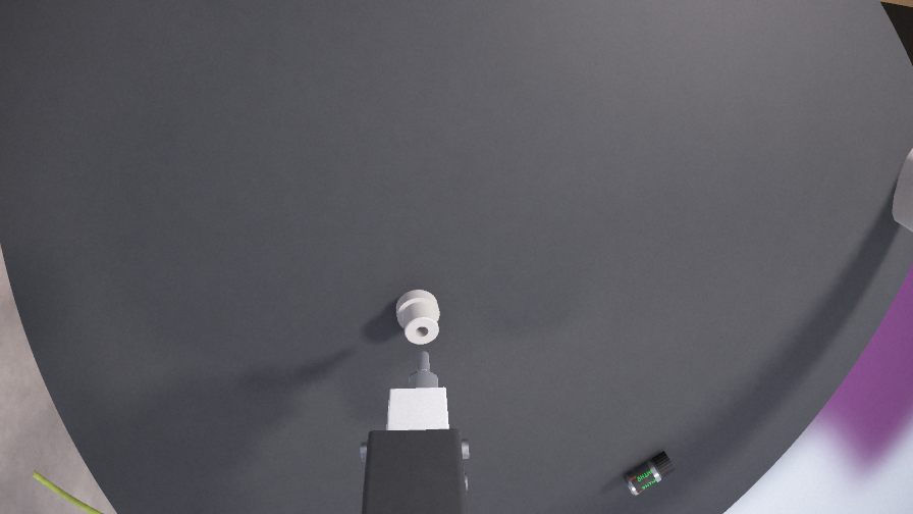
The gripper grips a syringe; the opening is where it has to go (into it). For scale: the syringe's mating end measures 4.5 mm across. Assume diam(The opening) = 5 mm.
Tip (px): (423, 354)
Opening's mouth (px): (421, 331)
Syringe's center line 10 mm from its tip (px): (423, 374)
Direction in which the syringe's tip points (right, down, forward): [-0.05, -0.51, 0.86]
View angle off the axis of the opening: 39°
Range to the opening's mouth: 15.8 cm
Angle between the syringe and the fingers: 2°
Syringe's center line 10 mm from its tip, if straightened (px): (427, 373)
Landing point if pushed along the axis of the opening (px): (420, 336)
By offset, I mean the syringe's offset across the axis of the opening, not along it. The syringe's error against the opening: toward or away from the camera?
Away
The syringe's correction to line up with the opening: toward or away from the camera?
Toward
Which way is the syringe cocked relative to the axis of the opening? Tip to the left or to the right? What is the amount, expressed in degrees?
Right, 9°
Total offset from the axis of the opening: 2 mm
